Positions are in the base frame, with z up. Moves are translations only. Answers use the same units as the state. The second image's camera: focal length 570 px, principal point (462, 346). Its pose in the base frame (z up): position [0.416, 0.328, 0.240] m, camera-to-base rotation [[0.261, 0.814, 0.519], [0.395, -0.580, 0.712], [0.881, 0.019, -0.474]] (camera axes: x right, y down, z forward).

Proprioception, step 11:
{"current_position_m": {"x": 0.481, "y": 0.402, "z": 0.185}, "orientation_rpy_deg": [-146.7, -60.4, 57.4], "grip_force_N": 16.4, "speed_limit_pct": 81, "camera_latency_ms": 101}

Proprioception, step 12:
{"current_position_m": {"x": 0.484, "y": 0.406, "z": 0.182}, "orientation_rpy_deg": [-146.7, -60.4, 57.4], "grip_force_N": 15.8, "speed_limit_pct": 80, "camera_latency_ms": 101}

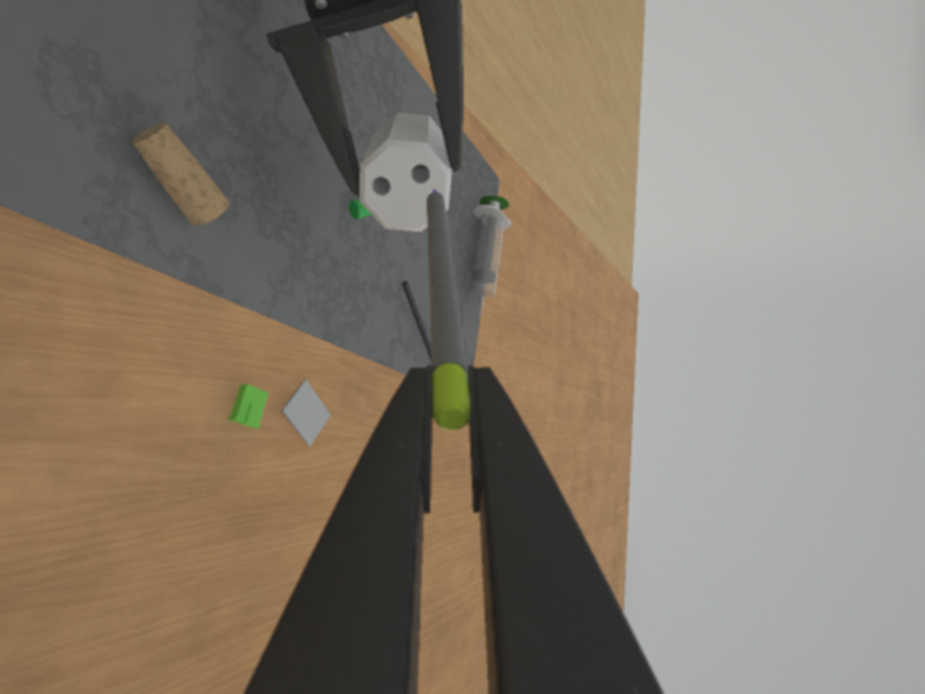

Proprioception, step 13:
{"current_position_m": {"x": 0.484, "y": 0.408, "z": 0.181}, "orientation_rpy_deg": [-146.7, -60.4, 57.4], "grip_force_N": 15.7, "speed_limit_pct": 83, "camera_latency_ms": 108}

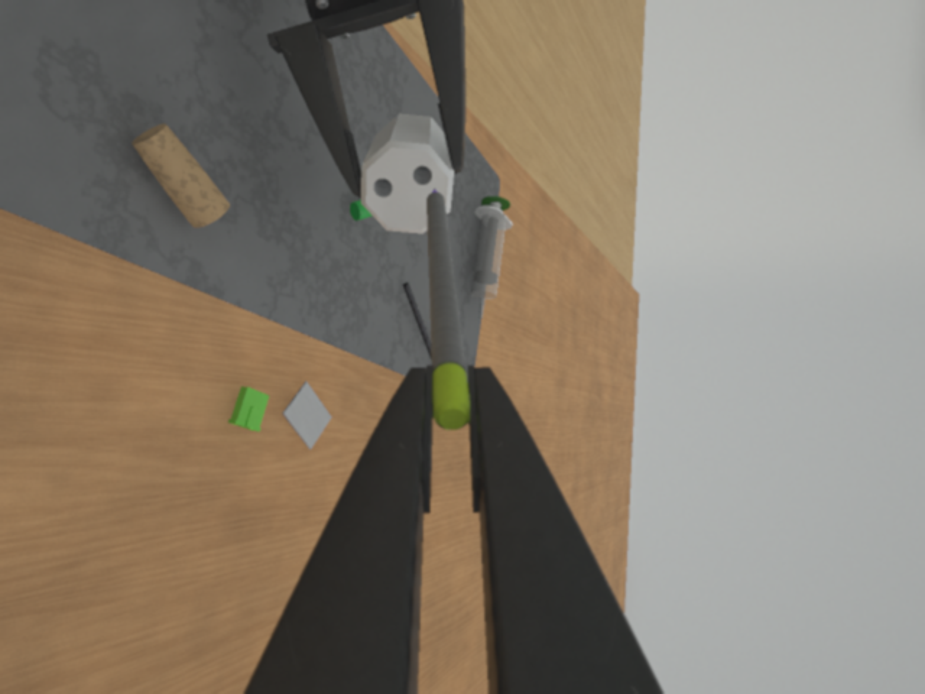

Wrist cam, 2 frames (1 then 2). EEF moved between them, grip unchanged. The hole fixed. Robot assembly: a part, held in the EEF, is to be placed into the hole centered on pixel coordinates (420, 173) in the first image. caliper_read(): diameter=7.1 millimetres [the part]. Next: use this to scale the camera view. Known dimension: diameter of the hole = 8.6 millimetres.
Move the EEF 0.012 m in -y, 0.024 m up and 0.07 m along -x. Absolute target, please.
{"x": 0.414, "y": 0.396, "z": 0.205}

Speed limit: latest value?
83%

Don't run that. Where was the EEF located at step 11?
{"x": 0.481, "y": 0.402, "z": 0.185}
